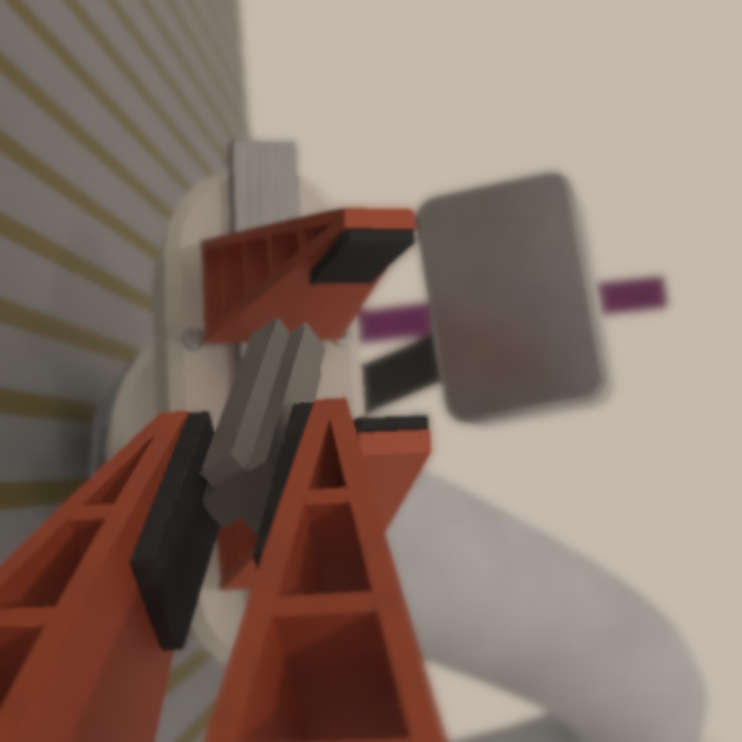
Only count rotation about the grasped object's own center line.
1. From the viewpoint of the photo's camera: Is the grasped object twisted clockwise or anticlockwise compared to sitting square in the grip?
anticlockwise
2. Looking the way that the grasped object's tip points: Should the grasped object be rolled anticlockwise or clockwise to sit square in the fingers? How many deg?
27.3 deg clockwise
